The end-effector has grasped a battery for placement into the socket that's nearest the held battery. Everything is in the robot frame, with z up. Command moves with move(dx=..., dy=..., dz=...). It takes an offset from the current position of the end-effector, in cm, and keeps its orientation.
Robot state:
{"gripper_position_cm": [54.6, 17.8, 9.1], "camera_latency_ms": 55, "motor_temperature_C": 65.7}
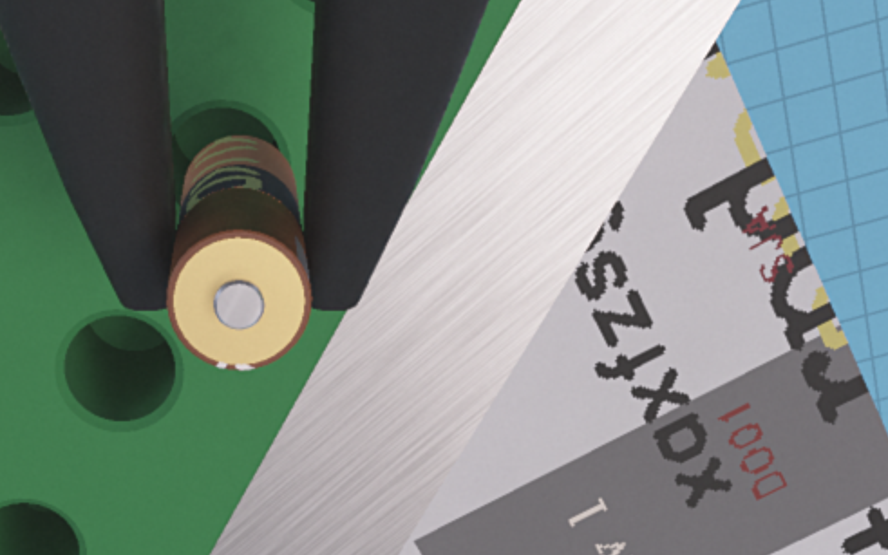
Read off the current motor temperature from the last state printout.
65.7 C
